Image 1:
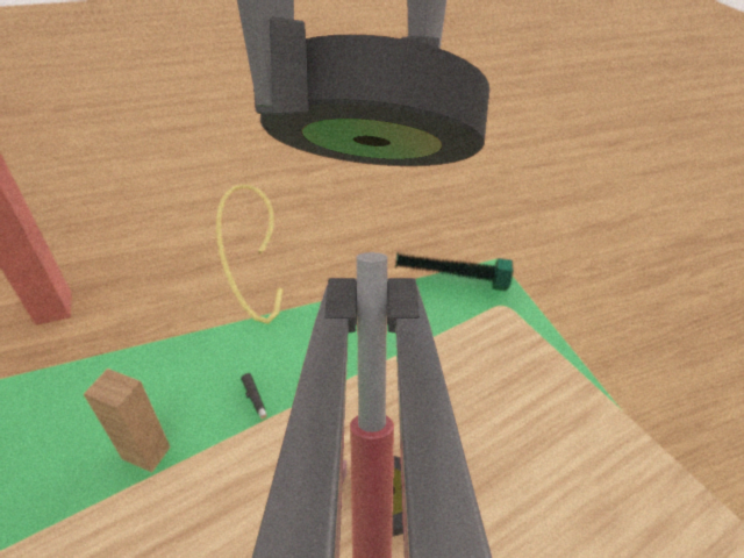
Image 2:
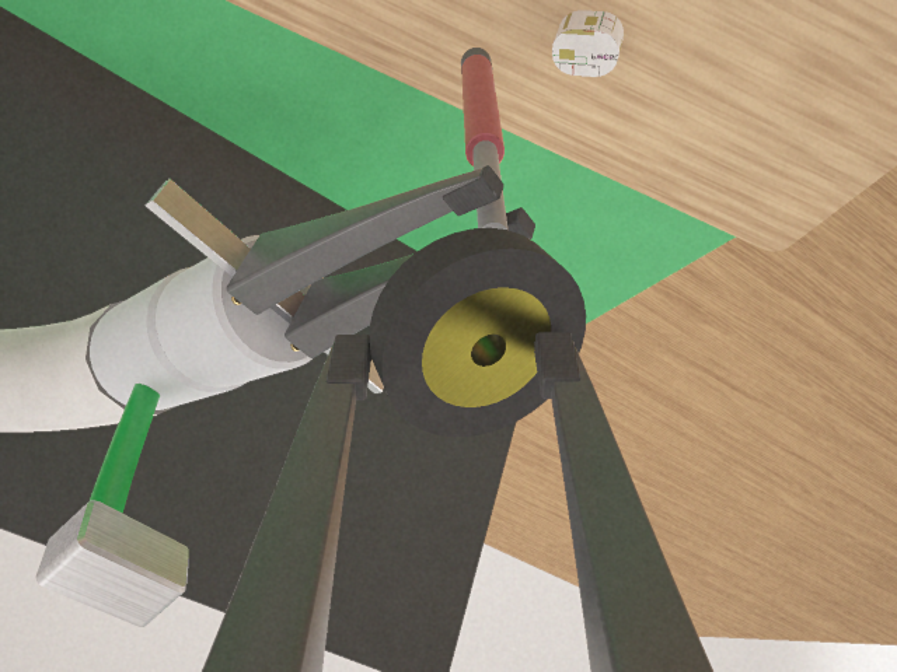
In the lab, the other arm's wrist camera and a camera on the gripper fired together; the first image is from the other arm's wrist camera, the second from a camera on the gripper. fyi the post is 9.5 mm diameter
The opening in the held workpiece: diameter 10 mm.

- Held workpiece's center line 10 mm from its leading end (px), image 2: [482, 342]
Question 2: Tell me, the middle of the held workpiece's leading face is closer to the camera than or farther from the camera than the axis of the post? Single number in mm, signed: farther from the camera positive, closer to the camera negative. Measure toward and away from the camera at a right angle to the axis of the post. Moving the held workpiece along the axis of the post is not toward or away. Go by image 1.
-11
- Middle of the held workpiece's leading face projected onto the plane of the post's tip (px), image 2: [466, 253]
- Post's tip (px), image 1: [371, 257]
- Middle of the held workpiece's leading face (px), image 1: [371, 141]
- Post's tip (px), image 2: [493, 235]
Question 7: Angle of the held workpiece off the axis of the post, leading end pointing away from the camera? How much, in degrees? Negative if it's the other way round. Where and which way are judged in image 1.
-21
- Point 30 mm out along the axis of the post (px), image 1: [371, 156]
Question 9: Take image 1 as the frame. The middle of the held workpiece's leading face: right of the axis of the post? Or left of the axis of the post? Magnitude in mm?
0 mm
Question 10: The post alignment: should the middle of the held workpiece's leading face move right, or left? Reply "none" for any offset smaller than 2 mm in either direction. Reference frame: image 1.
none
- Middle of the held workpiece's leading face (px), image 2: [468, 323]
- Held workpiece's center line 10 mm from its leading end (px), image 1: [375, 103]
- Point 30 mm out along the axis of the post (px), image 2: [499, 293]
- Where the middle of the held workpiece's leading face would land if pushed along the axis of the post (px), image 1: [371, 269]
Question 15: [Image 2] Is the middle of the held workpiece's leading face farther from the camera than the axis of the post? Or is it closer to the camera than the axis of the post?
Farther
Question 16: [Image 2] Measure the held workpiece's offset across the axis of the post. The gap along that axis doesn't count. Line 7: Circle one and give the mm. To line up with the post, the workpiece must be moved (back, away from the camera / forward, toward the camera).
Forward, toward the camera, 6 mm
